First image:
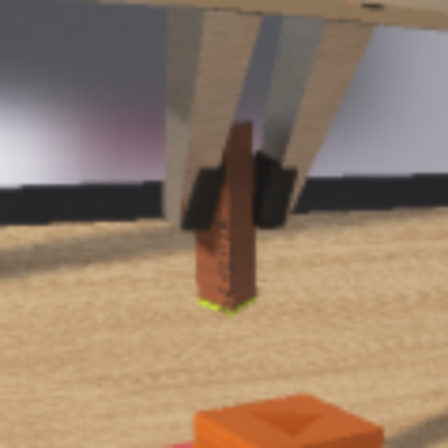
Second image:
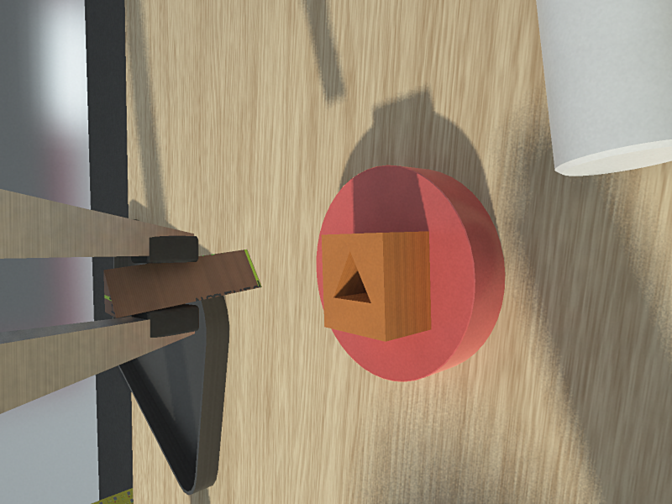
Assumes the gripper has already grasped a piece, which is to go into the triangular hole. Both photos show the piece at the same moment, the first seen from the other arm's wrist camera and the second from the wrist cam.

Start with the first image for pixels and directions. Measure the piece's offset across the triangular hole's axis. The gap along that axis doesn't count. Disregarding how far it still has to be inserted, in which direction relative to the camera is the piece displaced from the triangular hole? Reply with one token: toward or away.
away
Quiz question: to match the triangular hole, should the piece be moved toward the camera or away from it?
Toward it
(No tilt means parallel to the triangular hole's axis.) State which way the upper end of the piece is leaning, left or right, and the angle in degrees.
Left, 4.3 degrees
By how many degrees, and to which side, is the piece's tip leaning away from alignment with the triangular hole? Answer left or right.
4.3 degrees, right
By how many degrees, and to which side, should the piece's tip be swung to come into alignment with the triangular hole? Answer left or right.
4.3 degrees, left
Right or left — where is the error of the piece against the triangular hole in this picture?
Left
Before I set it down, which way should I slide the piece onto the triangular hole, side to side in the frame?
Right
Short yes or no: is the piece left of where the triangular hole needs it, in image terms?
Yes
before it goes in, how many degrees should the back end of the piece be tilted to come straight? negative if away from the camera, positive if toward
-2.5°
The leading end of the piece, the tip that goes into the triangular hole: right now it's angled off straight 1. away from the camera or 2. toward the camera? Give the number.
1
